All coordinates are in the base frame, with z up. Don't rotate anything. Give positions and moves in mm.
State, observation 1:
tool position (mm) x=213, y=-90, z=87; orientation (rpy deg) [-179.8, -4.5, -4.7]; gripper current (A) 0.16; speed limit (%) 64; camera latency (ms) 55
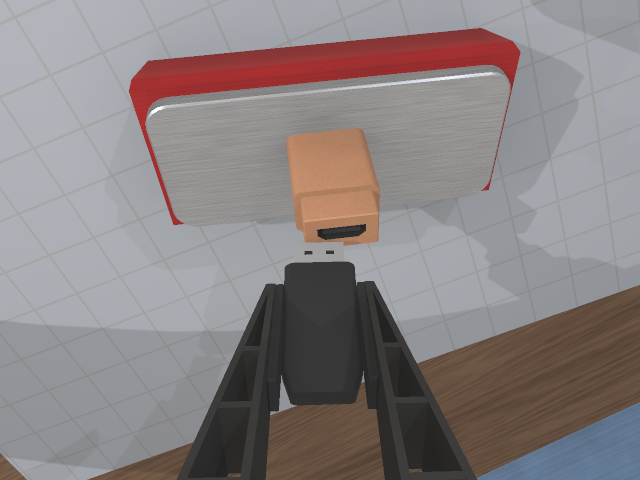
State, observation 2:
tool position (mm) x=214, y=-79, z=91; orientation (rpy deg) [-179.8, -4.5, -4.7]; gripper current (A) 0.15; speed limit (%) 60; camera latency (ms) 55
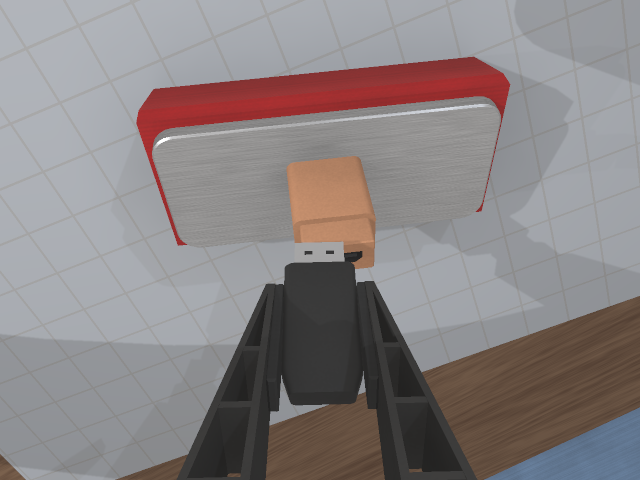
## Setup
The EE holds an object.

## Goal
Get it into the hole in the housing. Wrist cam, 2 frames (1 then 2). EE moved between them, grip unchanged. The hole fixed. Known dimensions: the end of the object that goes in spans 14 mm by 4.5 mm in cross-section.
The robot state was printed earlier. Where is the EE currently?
x=214, y=-79, z=91
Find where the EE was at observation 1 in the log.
x=213, y=-90, z=87
